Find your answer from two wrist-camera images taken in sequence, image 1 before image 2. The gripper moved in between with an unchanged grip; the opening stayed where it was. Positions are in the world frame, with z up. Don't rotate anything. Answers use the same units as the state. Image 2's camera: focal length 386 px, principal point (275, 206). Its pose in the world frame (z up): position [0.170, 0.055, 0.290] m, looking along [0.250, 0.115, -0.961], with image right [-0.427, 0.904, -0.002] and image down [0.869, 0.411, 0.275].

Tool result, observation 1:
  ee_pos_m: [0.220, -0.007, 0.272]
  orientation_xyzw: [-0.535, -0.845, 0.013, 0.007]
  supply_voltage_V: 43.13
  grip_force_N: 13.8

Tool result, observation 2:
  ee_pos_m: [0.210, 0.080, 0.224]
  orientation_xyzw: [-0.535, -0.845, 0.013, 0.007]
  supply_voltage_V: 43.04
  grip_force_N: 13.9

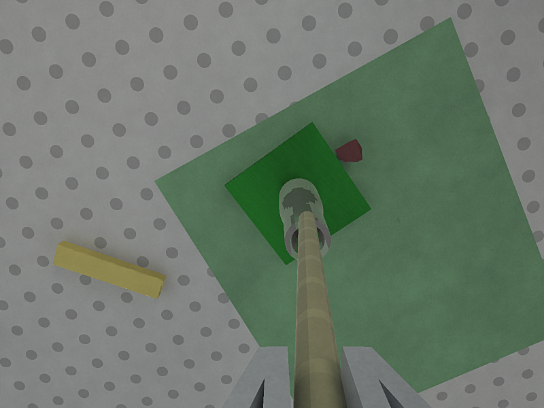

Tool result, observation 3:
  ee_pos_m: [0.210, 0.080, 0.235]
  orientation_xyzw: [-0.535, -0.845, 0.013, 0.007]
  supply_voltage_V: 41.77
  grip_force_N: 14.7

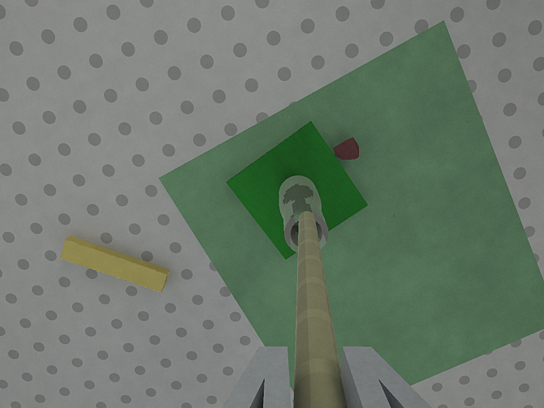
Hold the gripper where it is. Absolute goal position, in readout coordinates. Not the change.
[0.210, 0.080, 0.235]

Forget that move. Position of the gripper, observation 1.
[0.220, -0.007, 0.272]
